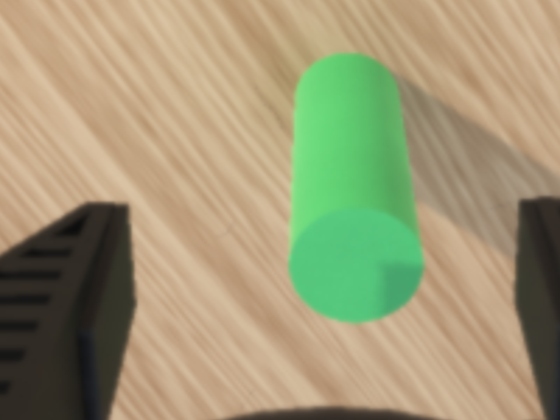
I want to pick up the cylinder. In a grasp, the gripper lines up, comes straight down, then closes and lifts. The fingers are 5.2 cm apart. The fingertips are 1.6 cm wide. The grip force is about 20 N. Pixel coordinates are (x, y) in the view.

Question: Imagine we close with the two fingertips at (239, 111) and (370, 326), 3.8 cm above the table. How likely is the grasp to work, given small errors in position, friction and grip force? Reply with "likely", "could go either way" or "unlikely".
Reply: could go either way
